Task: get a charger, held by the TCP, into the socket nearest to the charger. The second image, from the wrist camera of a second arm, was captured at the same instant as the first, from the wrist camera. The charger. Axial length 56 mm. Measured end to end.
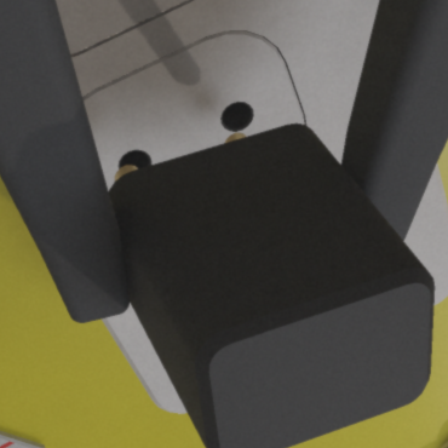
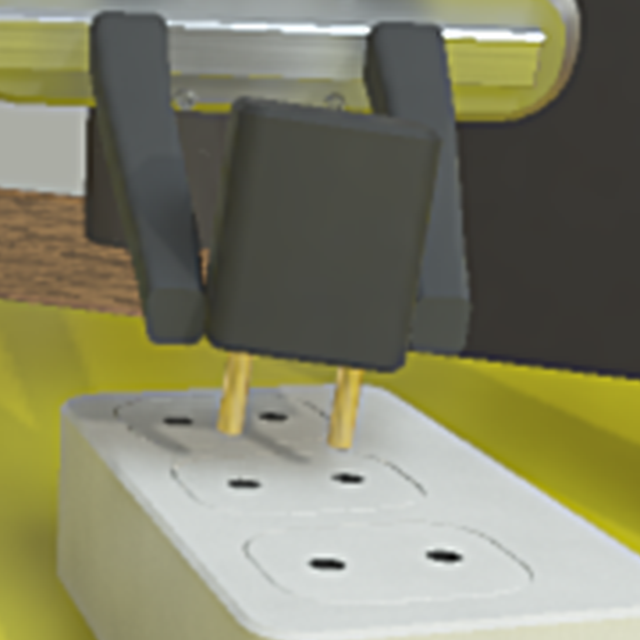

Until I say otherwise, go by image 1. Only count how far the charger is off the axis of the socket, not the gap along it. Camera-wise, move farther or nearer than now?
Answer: Farther
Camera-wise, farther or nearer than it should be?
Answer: Nearer
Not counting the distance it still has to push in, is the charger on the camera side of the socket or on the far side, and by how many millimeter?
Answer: On the camera side, 2.1 mm.
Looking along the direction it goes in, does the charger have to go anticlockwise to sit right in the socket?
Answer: Yes
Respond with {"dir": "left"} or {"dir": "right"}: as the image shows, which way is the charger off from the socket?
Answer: {"dir": "left"}
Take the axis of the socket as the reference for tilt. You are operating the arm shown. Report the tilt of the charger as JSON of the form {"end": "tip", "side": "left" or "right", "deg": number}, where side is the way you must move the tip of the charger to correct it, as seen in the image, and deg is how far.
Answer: {"end": "tip", "side": "right", "deg": 6}
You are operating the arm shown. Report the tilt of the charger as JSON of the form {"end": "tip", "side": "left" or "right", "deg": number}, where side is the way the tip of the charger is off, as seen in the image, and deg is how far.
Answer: {"end": "tip", "side": "left", "deg": 6}
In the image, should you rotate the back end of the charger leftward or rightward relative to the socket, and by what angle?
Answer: Leftward, 6°
